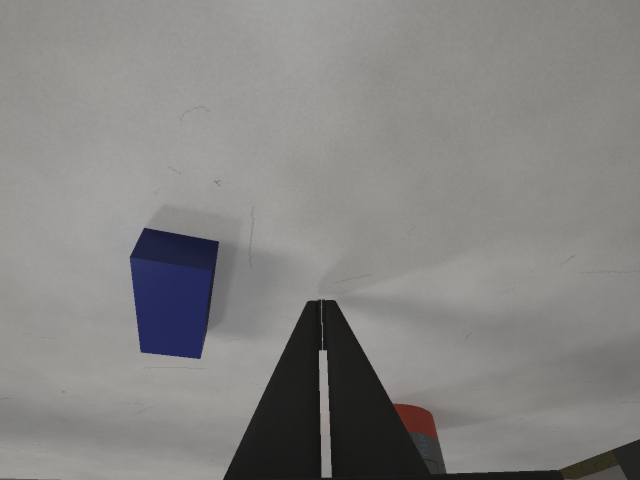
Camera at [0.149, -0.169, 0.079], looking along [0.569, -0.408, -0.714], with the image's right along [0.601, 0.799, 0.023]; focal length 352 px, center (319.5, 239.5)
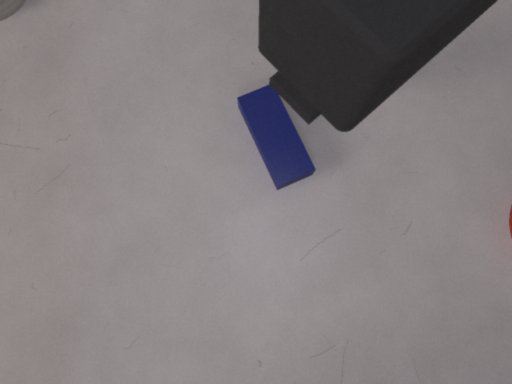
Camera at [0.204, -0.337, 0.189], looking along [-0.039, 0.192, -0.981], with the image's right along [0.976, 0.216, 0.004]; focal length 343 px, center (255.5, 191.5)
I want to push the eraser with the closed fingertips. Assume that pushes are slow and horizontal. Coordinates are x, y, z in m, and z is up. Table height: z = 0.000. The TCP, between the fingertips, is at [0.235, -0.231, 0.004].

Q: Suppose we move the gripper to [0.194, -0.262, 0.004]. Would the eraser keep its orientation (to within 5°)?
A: No

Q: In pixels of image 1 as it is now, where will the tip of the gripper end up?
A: [171, 282]

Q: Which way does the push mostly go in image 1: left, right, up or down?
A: left
